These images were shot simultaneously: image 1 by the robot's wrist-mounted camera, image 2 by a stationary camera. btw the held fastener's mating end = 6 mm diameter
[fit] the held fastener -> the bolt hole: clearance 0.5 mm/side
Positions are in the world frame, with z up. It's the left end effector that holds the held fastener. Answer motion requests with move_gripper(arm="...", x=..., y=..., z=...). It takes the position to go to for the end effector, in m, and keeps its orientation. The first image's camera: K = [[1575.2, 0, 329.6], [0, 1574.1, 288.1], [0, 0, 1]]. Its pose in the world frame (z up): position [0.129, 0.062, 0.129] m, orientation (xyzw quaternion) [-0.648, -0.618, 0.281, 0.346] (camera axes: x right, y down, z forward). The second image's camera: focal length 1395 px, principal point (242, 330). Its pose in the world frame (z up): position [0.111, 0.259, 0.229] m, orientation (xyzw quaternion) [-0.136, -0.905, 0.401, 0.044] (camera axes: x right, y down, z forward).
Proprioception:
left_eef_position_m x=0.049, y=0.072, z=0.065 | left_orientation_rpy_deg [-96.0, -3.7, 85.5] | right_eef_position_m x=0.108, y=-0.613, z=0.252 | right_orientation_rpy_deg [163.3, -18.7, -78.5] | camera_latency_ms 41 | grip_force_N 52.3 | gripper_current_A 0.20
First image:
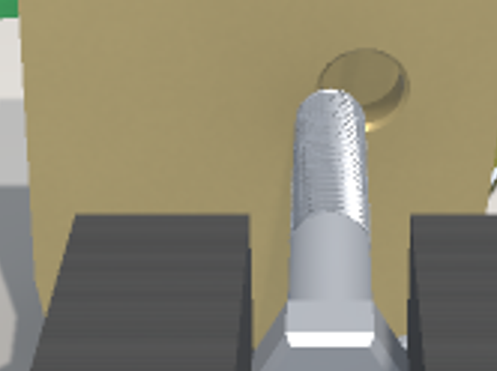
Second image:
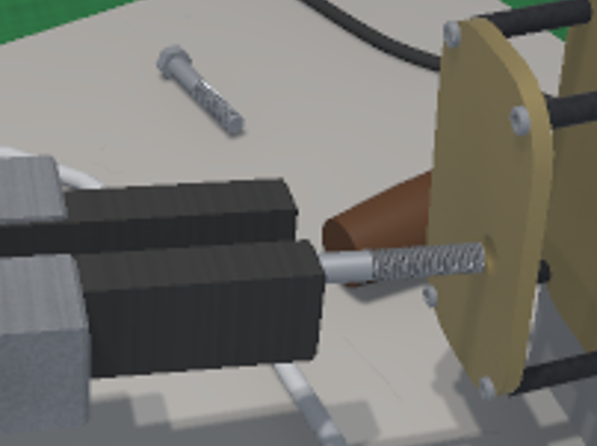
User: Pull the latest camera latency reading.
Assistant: 41 ms

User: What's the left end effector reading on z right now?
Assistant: 0.065
